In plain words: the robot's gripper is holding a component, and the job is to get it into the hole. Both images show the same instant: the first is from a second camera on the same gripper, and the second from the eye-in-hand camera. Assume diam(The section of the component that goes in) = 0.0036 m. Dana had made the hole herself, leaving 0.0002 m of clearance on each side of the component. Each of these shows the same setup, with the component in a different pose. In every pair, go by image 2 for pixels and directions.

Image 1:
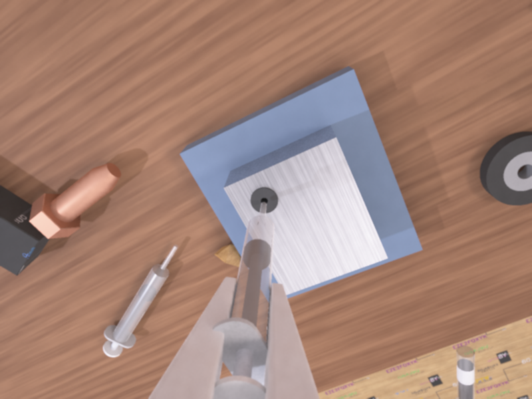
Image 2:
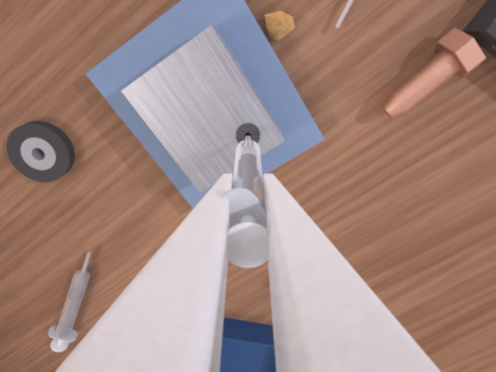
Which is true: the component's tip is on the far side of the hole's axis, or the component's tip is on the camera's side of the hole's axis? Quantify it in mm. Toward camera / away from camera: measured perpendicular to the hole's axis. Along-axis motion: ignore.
0.0 mm
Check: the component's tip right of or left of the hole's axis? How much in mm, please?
0.0 mm
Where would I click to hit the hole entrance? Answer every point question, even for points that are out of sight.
[248, 135]

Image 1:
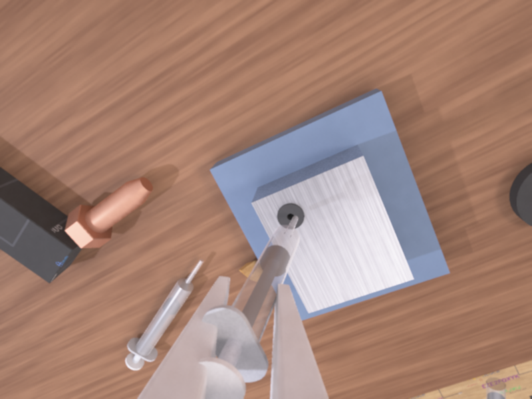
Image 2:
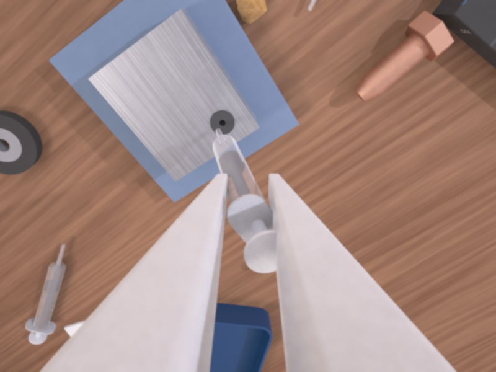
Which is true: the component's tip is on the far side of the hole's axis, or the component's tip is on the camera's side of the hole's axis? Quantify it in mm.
far side, 2.6 mm
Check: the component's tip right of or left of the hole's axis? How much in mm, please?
left, 2.6 mm
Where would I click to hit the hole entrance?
[222, 123]

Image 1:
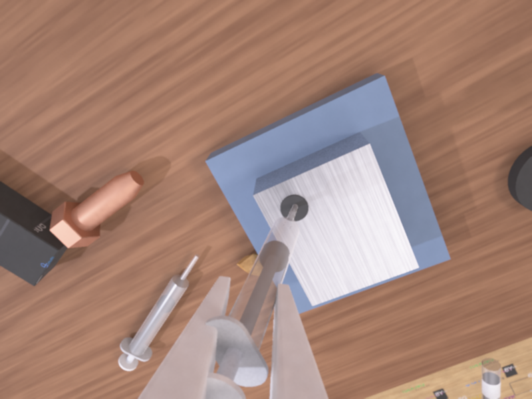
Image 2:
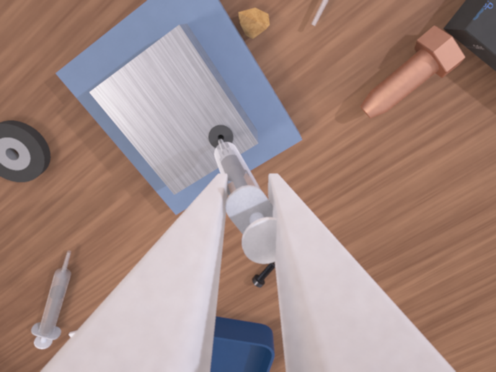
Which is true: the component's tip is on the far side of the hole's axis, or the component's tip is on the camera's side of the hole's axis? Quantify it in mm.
far side, 1.8 mm
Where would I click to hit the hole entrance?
[220, 137]

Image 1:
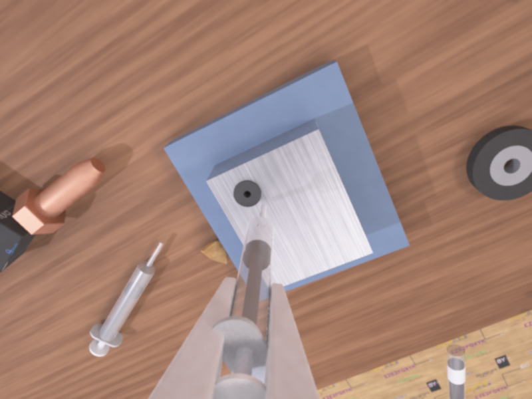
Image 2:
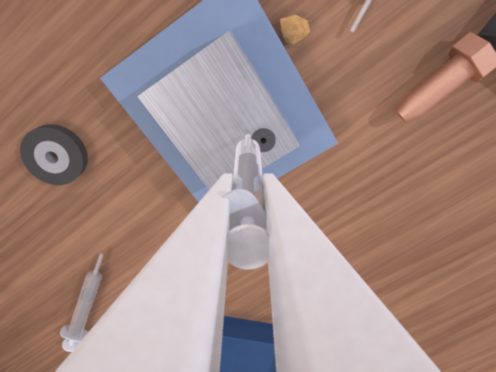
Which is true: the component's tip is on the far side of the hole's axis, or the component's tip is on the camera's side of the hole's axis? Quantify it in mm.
camera's side, 4.7 mm
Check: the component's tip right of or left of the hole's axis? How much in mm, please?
left, 9.1 mm
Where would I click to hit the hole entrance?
[263, 140]
